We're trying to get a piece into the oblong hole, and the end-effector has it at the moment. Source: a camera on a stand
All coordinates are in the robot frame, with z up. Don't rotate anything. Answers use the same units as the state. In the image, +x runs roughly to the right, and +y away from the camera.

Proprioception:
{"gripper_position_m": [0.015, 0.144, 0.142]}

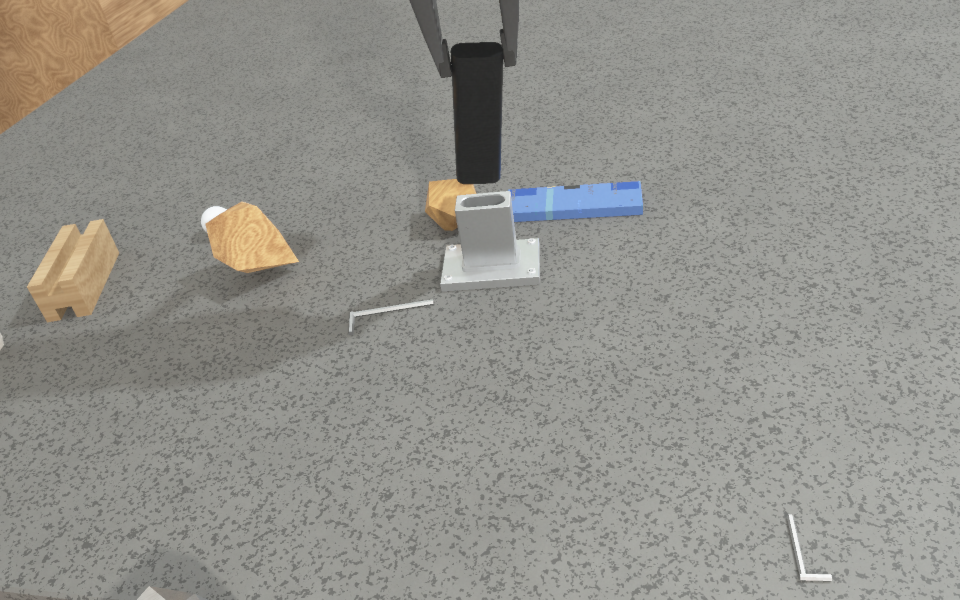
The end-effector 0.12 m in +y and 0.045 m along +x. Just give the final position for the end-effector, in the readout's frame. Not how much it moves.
[0.060, 0.264, 0.142]
